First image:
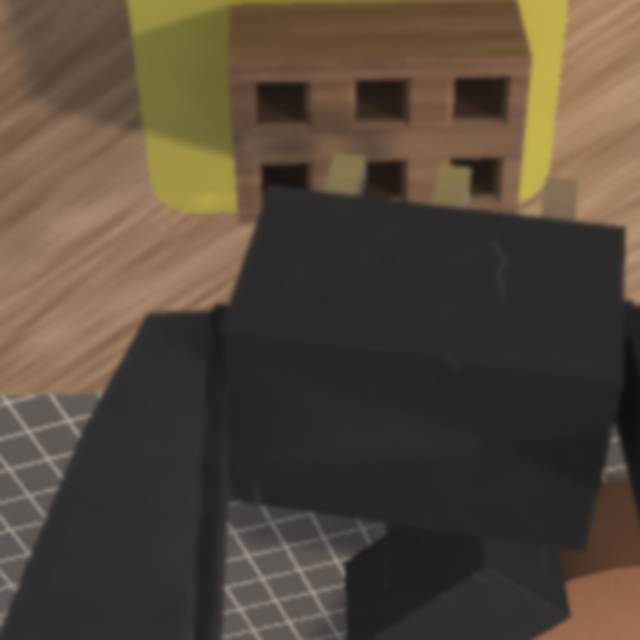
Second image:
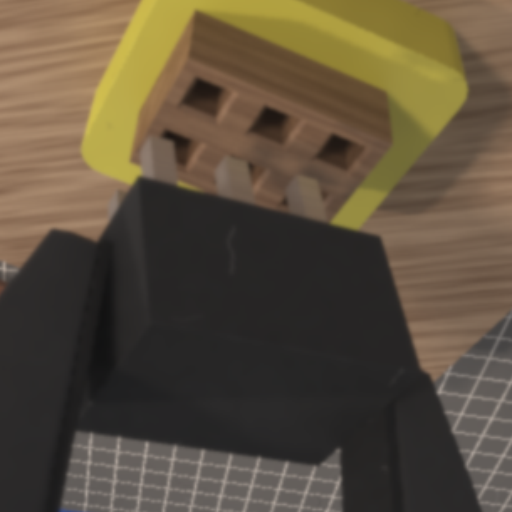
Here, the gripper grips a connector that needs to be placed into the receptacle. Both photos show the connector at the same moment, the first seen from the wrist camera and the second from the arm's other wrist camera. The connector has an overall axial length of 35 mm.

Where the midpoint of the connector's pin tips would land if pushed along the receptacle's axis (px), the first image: (440, 149)
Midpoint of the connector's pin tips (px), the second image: (212, 192)
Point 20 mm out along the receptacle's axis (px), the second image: (253, 241)
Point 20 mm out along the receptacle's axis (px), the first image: (388, 249)
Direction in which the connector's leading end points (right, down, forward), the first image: [0.16, -0.63, 0.76]
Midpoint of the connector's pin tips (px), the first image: (450, 220)

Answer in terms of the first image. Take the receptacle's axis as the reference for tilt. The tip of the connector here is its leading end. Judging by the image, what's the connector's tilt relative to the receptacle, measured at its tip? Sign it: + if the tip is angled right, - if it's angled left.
11.3°

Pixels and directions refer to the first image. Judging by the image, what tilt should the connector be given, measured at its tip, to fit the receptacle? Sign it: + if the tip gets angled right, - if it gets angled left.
-11.3°
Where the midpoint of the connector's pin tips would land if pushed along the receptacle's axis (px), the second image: (218, 132)
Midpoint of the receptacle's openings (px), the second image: (257, 153)
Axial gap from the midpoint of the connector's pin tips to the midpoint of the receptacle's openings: 14.0 mm

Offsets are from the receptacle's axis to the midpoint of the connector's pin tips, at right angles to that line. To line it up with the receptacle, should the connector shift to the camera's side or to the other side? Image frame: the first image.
the camera's side

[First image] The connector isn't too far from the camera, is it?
Yes, it is.
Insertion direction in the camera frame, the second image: [0.09, -0.63, 0.77]
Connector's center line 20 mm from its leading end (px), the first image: (430, 337)
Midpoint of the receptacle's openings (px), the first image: (379, 144)

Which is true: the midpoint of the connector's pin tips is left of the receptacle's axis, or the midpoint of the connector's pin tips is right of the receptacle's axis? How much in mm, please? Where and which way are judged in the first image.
Right, 7.4 mm
